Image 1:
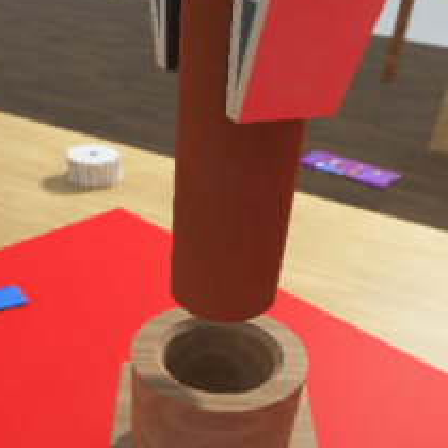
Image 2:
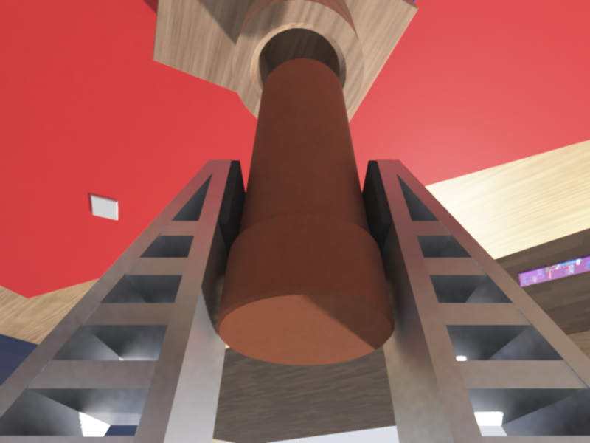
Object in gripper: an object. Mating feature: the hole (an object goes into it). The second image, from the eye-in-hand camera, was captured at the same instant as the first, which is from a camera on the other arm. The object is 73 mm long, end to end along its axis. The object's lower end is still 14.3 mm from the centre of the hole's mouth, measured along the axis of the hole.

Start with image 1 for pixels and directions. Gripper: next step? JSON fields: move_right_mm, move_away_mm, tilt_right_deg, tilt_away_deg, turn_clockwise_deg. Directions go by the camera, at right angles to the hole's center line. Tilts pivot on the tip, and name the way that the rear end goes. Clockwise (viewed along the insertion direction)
{"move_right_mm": 0.7, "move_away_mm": -1.1, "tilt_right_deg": 0, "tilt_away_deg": 0, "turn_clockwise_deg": 0}
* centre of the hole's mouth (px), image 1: (219, 352)
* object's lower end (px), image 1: (222, 298)
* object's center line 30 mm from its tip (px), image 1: (236, 164)
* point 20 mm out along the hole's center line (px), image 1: (227, 278)
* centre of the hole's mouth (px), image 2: (298, 76)
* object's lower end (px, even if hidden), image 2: (302, 97)
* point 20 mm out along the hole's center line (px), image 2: (298, 107)
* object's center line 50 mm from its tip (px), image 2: (303, 220)
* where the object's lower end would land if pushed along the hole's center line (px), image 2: (302, 76)
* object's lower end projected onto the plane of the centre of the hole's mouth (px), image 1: (216, 349)
